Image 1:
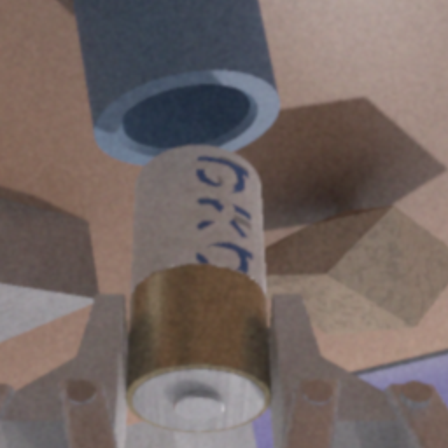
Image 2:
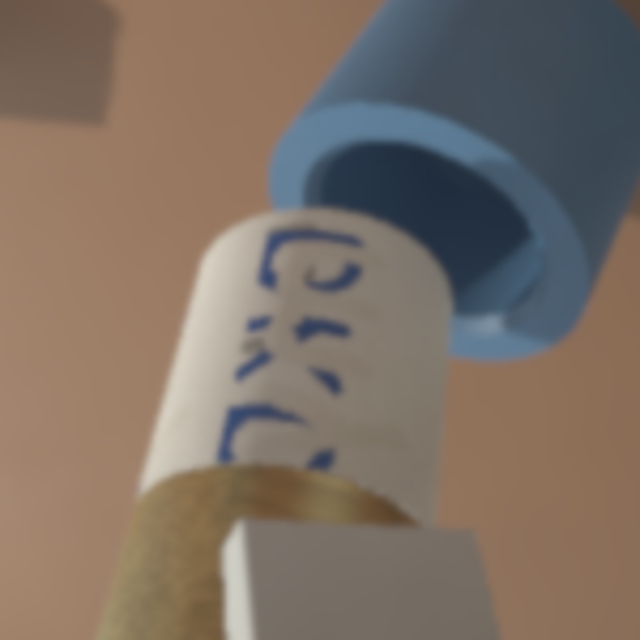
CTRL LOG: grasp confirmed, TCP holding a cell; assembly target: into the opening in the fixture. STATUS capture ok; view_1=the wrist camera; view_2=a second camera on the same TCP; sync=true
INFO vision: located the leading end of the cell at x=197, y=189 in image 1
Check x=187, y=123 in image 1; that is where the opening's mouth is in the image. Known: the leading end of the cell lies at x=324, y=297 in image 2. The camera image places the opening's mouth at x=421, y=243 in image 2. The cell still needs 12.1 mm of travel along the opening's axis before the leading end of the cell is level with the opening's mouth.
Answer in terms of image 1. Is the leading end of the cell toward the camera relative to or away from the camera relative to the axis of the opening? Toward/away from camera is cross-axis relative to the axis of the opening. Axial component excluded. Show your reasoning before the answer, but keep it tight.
Image 1: tip at x=197, y=189, opening at x=187, y=123
Image 2: tip at x=324, y=297, opening at x=421, y=243
Let g be the gap along the axis, d the offset away from image 1's camera, and s the offset to the right in image 1
s ≈ -0.4 mm
In image 1 it looks 13.4 mm out along the axis: 0.89 g + 0.46 d = 13.4
In image 2 it looks -5.7 mm across the axis (right is positive): -0.99 d + 0.11 s = -5.7
Solving: g = 12.1 mm, d = 5.7 mm
Answer: Away

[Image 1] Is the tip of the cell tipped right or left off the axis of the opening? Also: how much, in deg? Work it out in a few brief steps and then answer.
Tip at x=197, y=189
50 mm back along its center line: x=198, y=402
If it were straight, that would be at x=240, y=425
The difference has a component of 35.6 px left
At about 5.36 px/mm, that's 35.6 / 5.36 = 6.6 mm
Its tail end leans asin(6.6 / 50) = 8° that way, so its tip points right
Answer: 8° right

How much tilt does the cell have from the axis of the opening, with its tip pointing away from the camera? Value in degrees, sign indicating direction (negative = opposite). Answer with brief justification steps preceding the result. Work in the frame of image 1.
If it were straight, the cell would be seen about 67° from end-on
It's seen about 48° from end-on
Its tail end leans 67 - 48 = 19° toward the camera, so its tip points away from the camera
Answer: 19
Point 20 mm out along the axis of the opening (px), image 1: x=204, y=214
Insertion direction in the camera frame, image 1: [-0.17, -0.97, 0.19]
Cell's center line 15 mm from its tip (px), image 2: x=304, y=415
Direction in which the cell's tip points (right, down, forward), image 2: [0.19, -0.61, 0.77]
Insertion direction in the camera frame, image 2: [0.52, -0.60, 0.61]
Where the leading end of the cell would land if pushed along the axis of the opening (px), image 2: x=376, y=217
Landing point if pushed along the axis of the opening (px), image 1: x=187, y=136

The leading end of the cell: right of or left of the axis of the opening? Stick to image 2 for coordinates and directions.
Left
